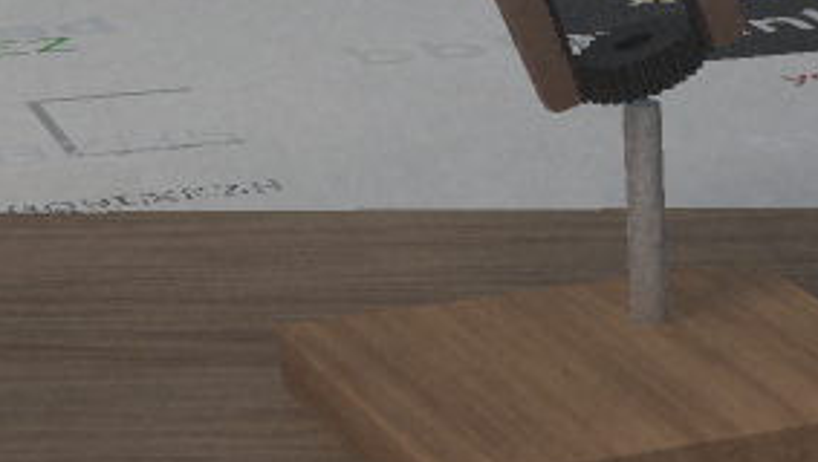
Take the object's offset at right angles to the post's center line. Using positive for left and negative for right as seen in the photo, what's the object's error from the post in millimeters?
-1.2 mm
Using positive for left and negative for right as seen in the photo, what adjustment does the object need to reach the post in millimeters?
+1.2 mm
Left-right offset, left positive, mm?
-1.2 mm
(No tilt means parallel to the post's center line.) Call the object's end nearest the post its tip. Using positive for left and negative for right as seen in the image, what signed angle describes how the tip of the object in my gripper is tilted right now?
-18°
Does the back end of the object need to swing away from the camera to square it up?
Yes
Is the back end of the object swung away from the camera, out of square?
No
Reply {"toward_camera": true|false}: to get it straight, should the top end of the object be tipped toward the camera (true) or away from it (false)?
{"toward_camera": false}
